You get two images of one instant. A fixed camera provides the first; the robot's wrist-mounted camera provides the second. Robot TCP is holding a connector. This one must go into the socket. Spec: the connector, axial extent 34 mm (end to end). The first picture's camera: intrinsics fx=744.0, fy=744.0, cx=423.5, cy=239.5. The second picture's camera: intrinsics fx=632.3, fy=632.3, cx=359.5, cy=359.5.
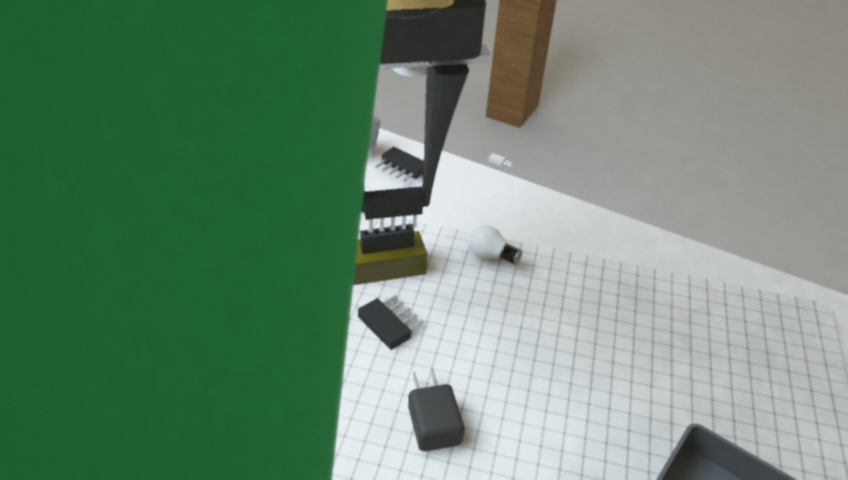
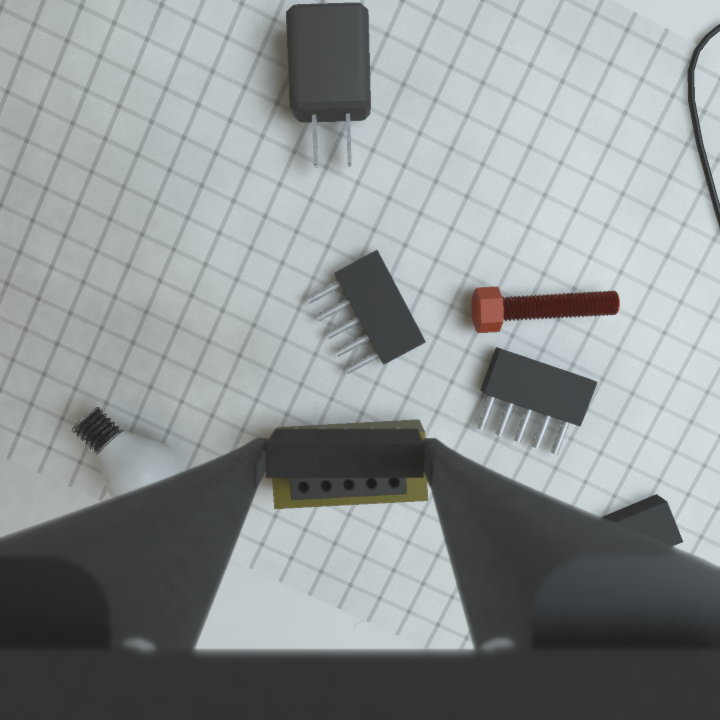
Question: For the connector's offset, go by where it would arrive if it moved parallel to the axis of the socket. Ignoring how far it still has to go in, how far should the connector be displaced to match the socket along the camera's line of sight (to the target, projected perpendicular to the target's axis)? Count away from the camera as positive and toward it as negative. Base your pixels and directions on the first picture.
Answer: +24 mm
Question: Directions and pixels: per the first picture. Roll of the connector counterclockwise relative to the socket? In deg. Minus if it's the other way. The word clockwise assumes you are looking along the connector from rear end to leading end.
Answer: -3.2
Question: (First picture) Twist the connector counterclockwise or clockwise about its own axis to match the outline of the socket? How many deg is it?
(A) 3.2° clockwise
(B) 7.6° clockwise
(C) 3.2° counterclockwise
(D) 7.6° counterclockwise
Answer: C
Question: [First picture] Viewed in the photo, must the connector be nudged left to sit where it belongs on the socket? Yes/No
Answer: Yes
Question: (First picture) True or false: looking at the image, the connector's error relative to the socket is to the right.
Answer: True
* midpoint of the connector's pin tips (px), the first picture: [392, 228]
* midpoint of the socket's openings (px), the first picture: [387, 230]
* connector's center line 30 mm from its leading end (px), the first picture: [393, 196]
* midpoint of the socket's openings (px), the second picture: [348, 485]
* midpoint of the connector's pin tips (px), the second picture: [347, 432]
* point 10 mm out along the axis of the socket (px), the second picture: [347, 494]
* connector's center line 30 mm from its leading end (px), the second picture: [345, 457]
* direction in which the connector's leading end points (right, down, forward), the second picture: [0.00, -0.11, 0.99]
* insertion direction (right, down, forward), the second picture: [0.00, -0.11, 0.99]
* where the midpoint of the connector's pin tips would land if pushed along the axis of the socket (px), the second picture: [348, 417]
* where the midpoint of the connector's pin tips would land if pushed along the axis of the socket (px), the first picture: [392, 251]
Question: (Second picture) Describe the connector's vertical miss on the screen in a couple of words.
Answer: Too far up
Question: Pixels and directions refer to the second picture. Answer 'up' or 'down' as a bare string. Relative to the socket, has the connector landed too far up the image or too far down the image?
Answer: up
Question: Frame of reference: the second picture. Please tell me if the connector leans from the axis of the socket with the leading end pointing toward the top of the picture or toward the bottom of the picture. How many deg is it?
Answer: 0.0°
